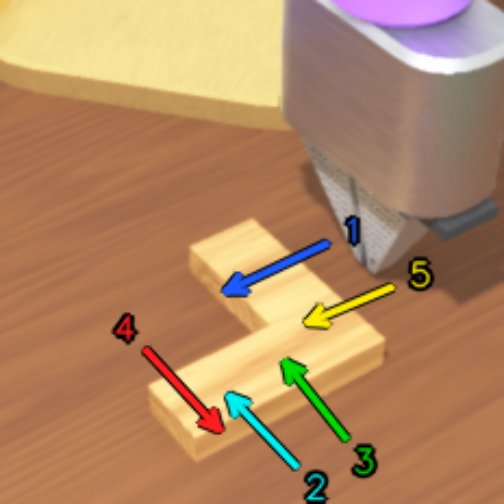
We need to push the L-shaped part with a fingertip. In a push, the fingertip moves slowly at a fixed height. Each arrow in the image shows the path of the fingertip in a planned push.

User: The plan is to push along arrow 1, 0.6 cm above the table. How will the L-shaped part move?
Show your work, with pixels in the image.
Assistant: The push goes from [326, 243] to [226, 290].
In the image, it goes mostly left.
The center of mass is at [265, 336].
The push's line passes above the center of mass.
Pushing left, above the center of mass, turns it counterclockwise.
Answer: It slides, and turns counterclockwise by about 25° (seen from above).
